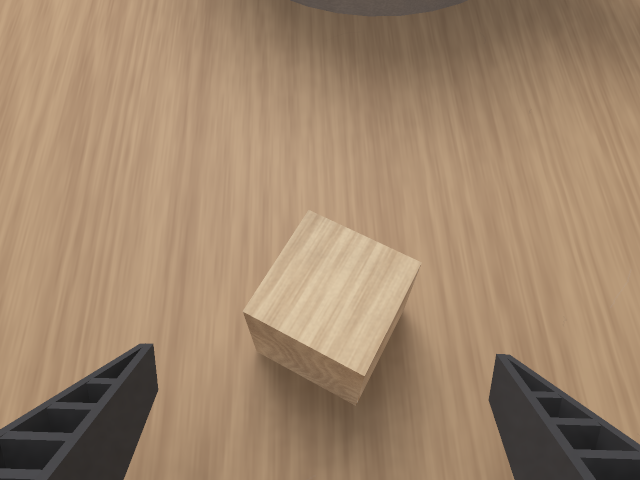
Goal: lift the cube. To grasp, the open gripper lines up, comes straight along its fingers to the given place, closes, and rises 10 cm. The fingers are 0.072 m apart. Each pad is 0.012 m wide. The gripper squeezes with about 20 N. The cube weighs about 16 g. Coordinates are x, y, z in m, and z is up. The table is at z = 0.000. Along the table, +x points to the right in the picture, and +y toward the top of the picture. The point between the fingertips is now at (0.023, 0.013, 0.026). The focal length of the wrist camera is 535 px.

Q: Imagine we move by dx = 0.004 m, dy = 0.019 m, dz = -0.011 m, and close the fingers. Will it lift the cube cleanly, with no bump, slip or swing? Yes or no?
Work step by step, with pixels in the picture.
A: Open fingertips: (195, 305) and (483, 313)
Their height above the table: 0.015 m
Way in: clear.
The fingers overlap it by 0.025 m from their tips.
Width at the pads: 0.037 m
Once gripped, the pads press on it about 5° from head-on.
Weight: about 16 g
Center of mass: (332, 310)
The pads can hold that.
Answer: Yes

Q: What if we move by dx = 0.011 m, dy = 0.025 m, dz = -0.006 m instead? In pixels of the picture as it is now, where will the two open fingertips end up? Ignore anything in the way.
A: (223, 272) and (514, 280)
